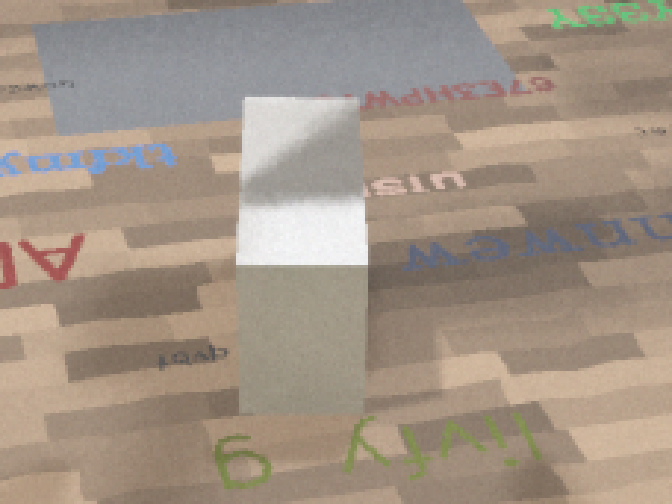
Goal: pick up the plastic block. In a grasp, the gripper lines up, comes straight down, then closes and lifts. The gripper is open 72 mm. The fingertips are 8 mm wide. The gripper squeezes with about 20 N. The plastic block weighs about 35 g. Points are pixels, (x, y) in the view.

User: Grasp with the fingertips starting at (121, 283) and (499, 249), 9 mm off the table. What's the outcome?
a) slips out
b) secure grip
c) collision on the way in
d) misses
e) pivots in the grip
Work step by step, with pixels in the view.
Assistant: Way in: clear.
The fingers overlap it by 22 mm from their tips.
Width at the pads: 24 mm
Once gripped, the pads press on it about 5° from head-on.
Weight: about 35 g
Center of mass: (301, 249), 4 mm horizontally from the middle of where it's gripped
The pads can hold that.
Answer: b
